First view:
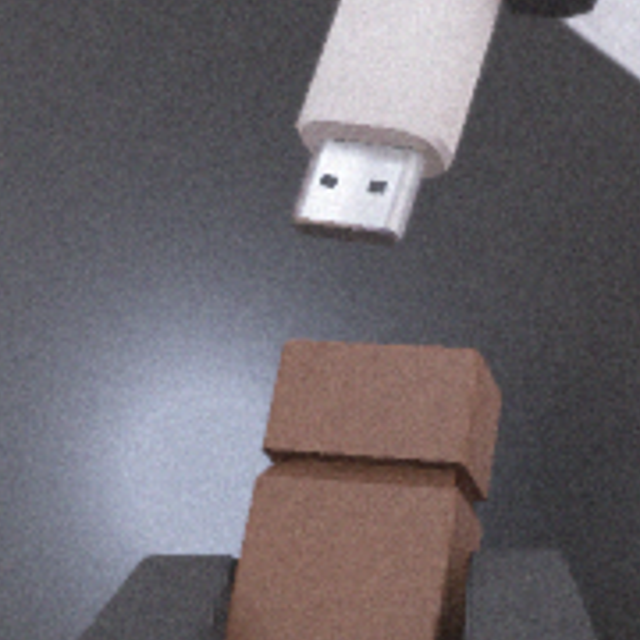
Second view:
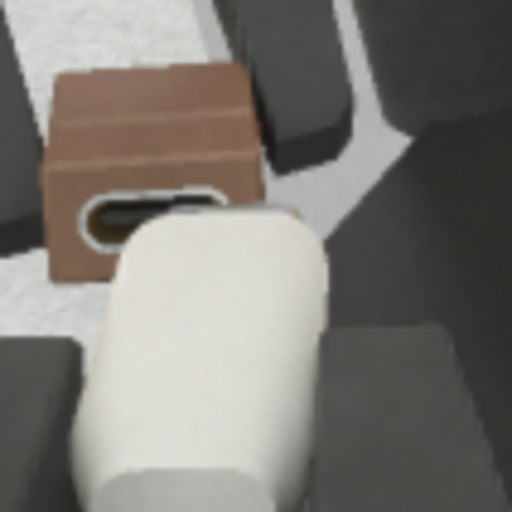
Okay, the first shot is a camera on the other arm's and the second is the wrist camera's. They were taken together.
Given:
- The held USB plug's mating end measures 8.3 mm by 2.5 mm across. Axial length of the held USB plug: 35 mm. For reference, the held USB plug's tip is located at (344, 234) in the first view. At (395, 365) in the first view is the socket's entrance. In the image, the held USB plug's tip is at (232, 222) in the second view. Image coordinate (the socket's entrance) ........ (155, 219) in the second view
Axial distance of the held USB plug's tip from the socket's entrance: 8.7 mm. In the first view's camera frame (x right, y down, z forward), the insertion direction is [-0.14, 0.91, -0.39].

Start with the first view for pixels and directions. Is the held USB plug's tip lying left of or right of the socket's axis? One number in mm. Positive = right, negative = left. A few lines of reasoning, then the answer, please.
Tip at (344, 234), socket at (395, 365)
Gap along the axis ≈ 8.7 mm
Pushed straight in, it lands at (321, 347)
Its miss has a component of 75.4 px left
Scale that way ≈ 14.72 px/mm
Offset = 75.4 / 14.72 = 5.1 mm
So: -5.1
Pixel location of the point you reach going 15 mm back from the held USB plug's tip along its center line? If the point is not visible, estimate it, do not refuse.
(401, 58)
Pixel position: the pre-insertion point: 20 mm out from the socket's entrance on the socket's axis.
(439, 114)
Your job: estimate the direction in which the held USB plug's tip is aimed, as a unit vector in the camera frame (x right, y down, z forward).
[-0.25, 0.88, -0.41]
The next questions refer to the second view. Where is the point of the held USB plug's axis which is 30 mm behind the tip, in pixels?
(191, 466)
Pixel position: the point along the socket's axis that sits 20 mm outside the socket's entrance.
(157, 340)
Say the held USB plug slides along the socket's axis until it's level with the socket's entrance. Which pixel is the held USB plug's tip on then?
(227, 177)
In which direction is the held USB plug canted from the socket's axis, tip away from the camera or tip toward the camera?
toward
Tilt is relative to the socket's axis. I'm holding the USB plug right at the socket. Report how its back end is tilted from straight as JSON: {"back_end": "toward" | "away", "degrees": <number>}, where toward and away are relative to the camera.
{"back_end": "away", "degrees": 2}
